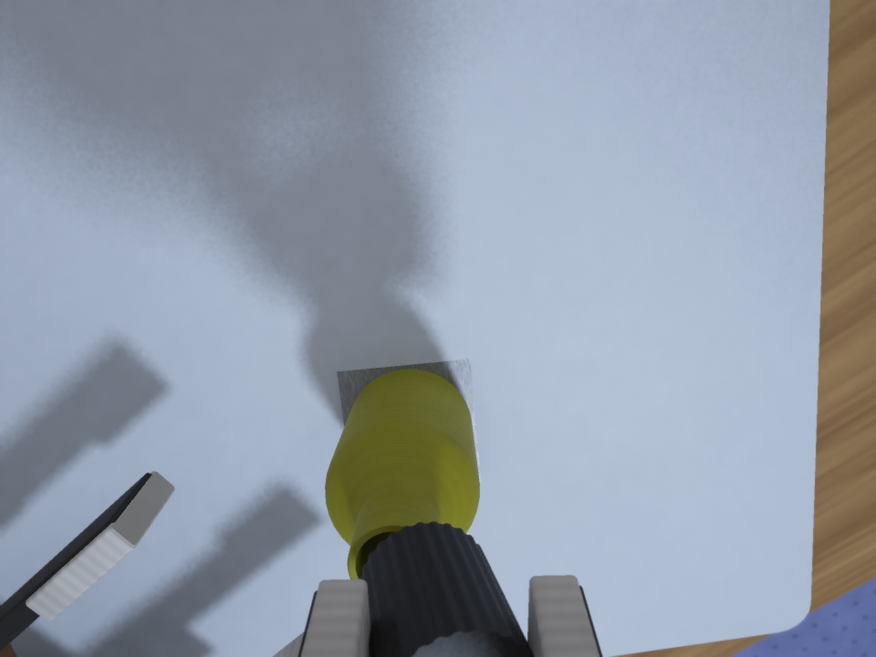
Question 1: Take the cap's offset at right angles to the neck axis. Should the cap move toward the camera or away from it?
away
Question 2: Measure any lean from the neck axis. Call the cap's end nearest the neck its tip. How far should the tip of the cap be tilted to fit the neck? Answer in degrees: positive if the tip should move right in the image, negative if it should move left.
+12°
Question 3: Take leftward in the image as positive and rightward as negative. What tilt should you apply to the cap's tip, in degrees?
-12°
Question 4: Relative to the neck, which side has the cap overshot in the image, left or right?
Right
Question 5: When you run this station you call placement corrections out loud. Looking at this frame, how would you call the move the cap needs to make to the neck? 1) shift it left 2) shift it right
1
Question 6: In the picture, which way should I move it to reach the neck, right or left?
left
